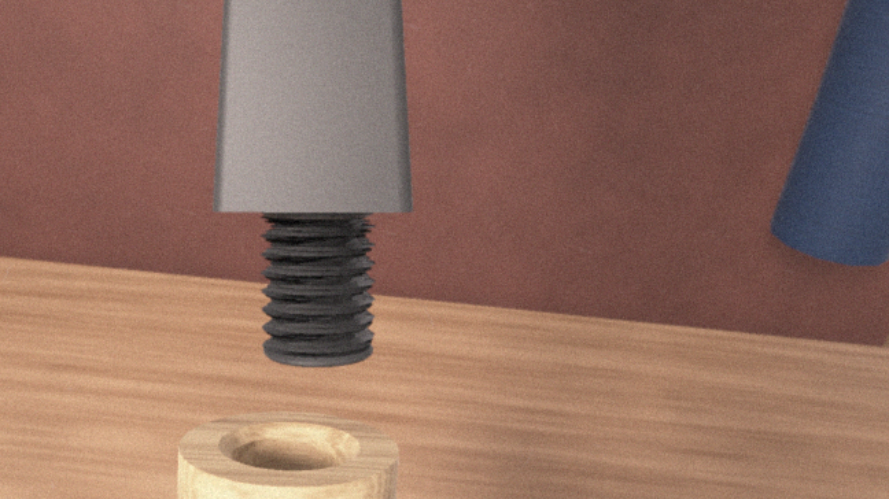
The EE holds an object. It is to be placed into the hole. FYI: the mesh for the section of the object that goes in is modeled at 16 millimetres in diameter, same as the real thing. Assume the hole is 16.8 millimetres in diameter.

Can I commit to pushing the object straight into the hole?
Not yet. Tilt the object's back end 3 degrees right, pivoting on its tip. Shift the object 4 mm left and 2 mm farther from the camera. Then push it straight in.

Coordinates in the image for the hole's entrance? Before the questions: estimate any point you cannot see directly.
(289, 444)

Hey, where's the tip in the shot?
(318, 353)

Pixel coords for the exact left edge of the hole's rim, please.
(231, 442)

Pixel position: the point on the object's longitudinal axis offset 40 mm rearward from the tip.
(317, 61)

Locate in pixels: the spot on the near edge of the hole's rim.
(287, 465)

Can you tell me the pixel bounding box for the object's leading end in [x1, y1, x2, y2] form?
[266, 341, 369, 367]

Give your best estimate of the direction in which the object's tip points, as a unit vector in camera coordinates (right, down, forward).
[0.00, 0.99, 0.14]

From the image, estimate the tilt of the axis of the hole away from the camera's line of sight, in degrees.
71 degrees

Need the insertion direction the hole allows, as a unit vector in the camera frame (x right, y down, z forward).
[-0.04, 0.99, 0.11]

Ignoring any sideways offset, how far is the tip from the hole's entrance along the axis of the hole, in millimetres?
14 mm

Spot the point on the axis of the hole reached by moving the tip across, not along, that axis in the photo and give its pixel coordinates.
(293, 349)

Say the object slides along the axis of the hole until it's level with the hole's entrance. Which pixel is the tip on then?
(314, 449)

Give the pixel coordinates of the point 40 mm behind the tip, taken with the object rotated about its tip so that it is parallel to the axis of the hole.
(330, 62)
